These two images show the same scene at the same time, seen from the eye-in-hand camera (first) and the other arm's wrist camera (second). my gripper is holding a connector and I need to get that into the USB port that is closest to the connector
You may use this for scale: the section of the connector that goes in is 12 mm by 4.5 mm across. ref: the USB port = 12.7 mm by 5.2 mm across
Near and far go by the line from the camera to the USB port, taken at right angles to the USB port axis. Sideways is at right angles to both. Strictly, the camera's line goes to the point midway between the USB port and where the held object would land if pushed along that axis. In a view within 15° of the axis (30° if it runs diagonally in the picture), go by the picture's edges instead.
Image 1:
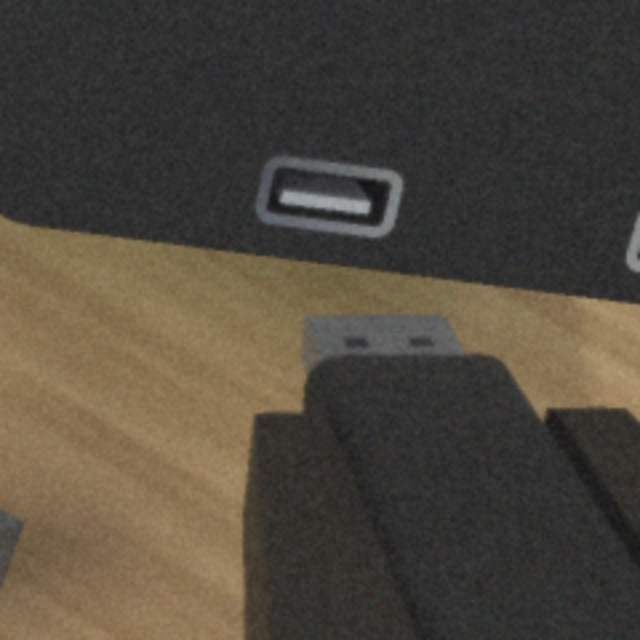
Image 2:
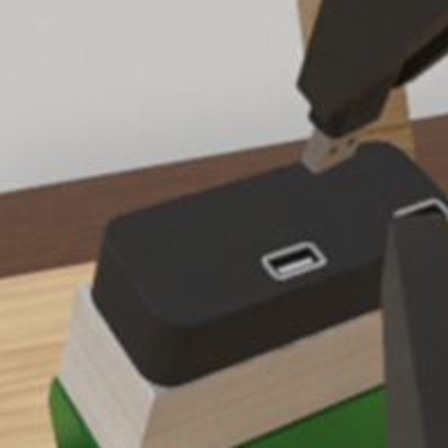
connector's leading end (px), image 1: [371, 337]
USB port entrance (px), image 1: [328, 196]
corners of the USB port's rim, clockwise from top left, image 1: [275, 165], [392, 181], [381, 227], [265, 212]
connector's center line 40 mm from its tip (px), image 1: [505, 608]
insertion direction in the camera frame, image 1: [-0.01, -0.36, 0.93]
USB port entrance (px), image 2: [293, 260]
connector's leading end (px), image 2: [327, 158]
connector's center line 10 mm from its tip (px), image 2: [340, 124]
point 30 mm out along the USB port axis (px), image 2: [327, 168]
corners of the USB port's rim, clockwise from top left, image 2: [265, 260], [308, 245], [321, 261], [278, 276]
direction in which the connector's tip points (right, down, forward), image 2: [-0.19, 0.72, 0.67]
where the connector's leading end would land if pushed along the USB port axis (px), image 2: [287, 269]
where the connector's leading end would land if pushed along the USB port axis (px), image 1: [297, 208]

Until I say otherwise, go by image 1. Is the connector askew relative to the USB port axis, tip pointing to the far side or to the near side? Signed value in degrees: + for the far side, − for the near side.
-2

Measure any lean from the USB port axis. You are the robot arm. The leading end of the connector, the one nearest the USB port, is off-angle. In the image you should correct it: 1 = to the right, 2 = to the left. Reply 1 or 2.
2

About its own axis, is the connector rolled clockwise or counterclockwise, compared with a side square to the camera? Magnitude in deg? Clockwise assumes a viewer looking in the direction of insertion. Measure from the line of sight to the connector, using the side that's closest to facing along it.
clockwise, 28°

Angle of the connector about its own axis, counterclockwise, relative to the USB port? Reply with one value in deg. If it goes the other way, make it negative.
+8

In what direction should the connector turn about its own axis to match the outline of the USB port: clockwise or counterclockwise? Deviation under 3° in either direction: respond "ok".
clockwise
